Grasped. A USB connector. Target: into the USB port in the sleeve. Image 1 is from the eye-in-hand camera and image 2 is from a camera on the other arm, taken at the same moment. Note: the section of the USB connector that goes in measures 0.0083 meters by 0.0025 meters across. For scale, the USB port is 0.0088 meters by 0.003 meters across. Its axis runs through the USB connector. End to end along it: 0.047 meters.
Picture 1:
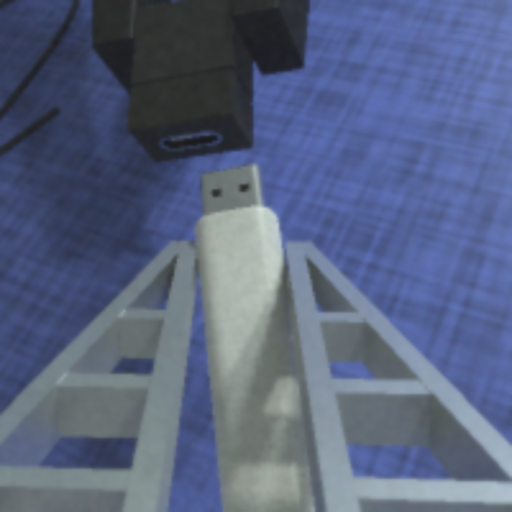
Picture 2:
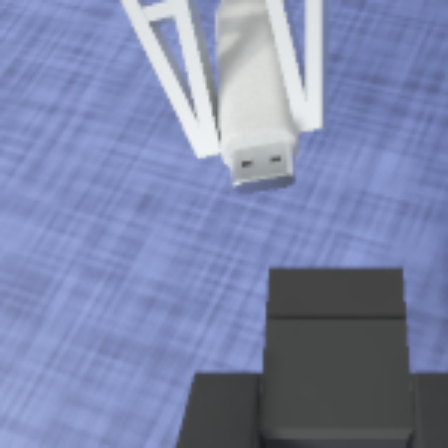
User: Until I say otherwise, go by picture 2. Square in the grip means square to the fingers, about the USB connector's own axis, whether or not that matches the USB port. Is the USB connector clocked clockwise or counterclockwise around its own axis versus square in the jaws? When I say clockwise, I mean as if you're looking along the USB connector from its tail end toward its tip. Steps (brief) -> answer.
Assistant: Across its tip, its midline runs from (233, 190) to (296, 179)
Square in the fingers, that would run from (234, 194) to (294, 175)
So it's rolled about 11° counterclockwise
So: counterclockwise
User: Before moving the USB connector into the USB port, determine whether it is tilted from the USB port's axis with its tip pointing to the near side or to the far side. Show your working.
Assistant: Tip at (264, 185)
30 mm back along its center line: (251, 57)
If it were straight, that would be at (275, 48)
The difference has a component of 9.1 px to the far side
At about 5.38 px/mm, that's 9.1 / 5.38 = 1.7 mm
Its tail end leans asin(1.7 / 30) = 3° that way, so its tip points to the near side
So: near side
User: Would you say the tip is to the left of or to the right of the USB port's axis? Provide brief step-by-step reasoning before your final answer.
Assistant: Tip at (264, 185), USB port at (336, 293)
Gap along the axis ≈ 10.9 mm
Pushed straight in, it lands at (259, 246)
Its miss has a component of 77.8 px left
Scale that way ≈ 8.13 px/mm
Offset = 77.8 / 8.13 = 9.6 mm
So: left
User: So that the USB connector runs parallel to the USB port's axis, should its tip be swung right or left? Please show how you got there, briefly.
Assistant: Tip at (264, 185)
30 mm back along its center line: (251, 57)
If it were straight, that would be at (275, 48)
The difference has a component of 23.1 px left
At about 6.64 px/mm, that's 23.1 / 6.64 = 3.5 mm
Its tail end leans asin(3.5 / 30) = 7° that way, so its tip points right
So: left
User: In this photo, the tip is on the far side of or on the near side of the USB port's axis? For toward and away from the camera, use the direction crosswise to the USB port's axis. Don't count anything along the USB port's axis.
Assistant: near side
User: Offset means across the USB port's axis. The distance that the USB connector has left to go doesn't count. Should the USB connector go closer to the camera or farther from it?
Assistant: Farther
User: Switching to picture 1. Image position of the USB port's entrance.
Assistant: (190, 140)
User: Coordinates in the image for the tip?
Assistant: (229, 171)
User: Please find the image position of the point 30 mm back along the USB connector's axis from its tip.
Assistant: (258, 404)
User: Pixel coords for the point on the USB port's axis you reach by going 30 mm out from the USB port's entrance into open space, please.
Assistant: (181, 336)
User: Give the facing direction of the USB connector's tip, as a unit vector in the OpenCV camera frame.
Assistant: [-0.08, -0.87, 0.48]
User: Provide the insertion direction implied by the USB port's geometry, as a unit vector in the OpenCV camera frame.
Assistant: [0.05, -0.87, 0.48]
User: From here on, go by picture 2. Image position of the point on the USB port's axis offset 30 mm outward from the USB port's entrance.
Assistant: (336, 138)
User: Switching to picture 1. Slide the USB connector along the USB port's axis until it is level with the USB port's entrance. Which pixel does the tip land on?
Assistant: (230, 102)
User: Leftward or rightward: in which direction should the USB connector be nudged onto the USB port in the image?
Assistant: Leftward
